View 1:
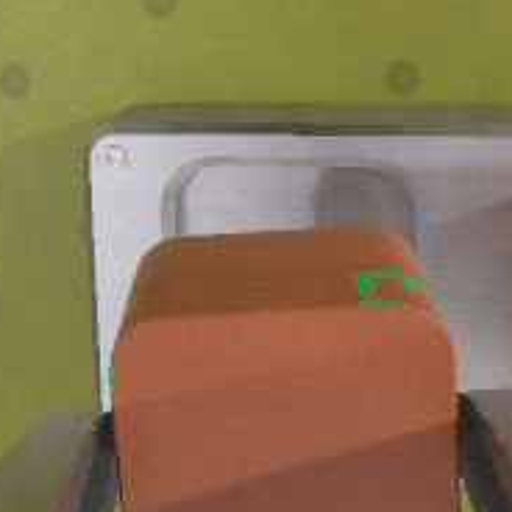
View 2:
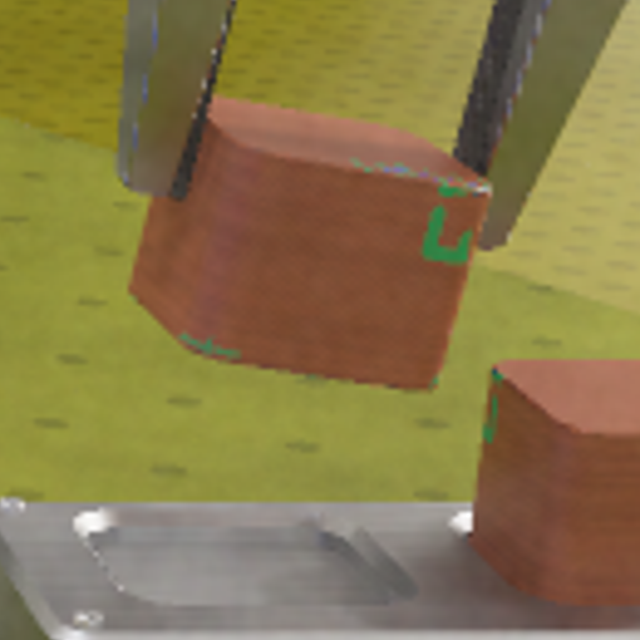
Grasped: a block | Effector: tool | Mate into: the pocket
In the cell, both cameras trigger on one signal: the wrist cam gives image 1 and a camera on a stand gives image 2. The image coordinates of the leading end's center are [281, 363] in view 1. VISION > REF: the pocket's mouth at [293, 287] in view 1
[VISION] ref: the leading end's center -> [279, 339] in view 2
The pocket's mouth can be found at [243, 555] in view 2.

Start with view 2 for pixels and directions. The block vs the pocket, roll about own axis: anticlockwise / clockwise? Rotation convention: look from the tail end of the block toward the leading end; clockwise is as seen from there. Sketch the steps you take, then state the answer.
Across its leading end, its midline runs from [152, 319] to [403, 359]
Matched to the pocket, that would run from [151, 318] to [404, 360]
So it's rolled about 2° anticlockwise
So: anticlockwise
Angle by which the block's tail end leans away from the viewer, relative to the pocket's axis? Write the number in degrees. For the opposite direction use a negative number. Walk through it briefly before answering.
If it were straight, the block would be seen about 76° from end-on
It's seen about 78° from end-on
Its tail end leans 78 - 76 = 2° away from the viewer, so its leading end points toward the viewer
So: 2
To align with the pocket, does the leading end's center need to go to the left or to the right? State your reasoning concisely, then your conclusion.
Leading end at [279, 339], pocket at [243, 555]
Gap along the axis ≈ 31.2 mm
Pushed straight in, it lands at [255, 554]
Its miss has a component of 12.7 px to the right
Scale that way ≈ 7.16 px/mm
Offset = 12.7 / 7.16 = 1.8 mm
So: left
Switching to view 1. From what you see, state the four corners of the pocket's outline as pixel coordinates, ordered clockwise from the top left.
[170, 167], [415, 171], [416, 407], [179, 395]
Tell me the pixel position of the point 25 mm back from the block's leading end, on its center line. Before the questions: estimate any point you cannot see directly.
[287, 458]
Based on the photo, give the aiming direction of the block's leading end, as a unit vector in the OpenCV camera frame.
[0.02, -0.17, 0.99]
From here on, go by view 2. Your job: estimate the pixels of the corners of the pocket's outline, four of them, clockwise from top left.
[77, 513], [336, 513], [418, 600], [142, 601]
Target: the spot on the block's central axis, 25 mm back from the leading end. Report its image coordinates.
[326, 163]
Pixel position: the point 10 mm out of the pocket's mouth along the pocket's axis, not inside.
[250, 487]
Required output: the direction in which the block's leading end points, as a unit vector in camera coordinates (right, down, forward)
[-0.19, 0.91, 0.36]
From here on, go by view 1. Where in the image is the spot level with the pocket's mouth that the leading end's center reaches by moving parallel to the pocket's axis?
[305, 284]
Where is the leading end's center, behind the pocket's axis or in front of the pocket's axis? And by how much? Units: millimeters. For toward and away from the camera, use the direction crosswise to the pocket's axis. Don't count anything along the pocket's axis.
in front, 1.2 mm
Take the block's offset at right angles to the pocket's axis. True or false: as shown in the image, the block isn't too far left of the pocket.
True
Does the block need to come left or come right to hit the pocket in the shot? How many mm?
Left, 1.7 mm
